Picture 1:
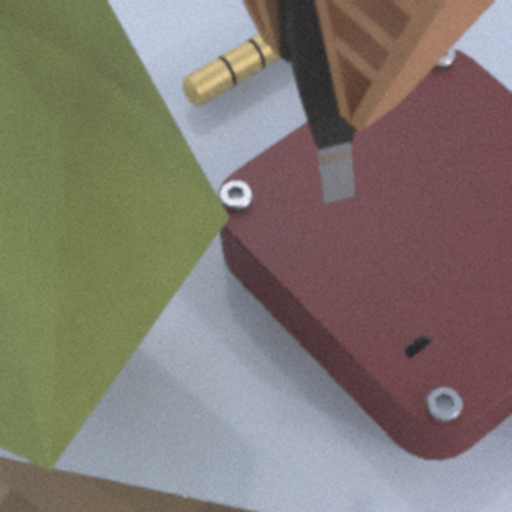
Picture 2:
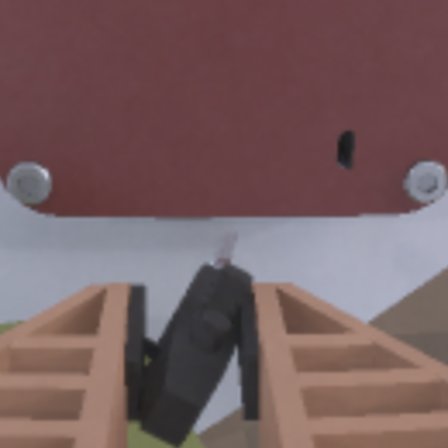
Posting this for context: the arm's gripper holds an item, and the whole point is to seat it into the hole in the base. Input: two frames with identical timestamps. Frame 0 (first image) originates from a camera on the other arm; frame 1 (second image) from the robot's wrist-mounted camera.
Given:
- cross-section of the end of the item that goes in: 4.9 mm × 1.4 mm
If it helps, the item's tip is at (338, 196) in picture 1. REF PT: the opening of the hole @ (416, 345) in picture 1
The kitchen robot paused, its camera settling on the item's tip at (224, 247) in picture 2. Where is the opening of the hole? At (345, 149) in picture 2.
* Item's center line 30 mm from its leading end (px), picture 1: (321, 26)
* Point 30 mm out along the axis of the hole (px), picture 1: (437, 244)
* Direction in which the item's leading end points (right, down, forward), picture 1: [0.10, 0.44, 0.89]
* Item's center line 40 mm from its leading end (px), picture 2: (171, 418)
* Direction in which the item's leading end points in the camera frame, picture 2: [0.07, -0.16, 0.98]
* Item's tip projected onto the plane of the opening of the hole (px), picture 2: (220, 176)
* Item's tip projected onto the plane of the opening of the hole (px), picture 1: (334, 292)
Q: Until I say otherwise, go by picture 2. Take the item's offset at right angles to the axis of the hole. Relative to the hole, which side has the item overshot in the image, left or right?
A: Left
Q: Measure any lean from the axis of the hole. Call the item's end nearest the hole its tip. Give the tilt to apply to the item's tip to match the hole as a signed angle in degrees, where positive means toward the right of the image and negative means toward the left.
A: -7.8°
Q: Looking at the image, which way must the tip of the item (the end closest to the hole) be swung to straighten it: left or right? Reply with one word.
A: left
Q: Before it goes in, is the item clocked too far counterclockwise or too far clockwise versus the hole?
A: clockwise
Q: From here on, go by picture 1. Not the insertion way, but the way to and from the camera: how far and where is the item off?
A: 8.9 mm too far from the camera
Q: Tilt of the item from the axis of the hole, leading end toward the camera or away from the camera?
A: Toward
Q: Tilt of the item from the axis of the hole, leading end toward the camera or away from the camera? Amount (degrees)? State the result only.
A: Toward, 4.7 deg
